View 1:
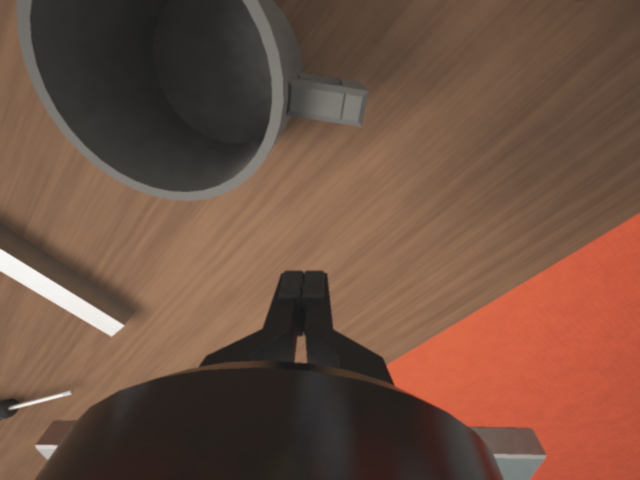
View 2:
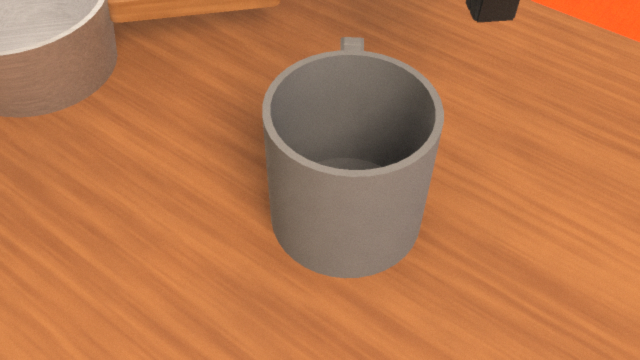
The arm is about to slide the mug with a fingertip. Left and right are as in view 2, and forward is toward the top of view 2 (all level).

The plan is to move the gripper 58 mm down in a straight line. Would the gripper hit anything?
No
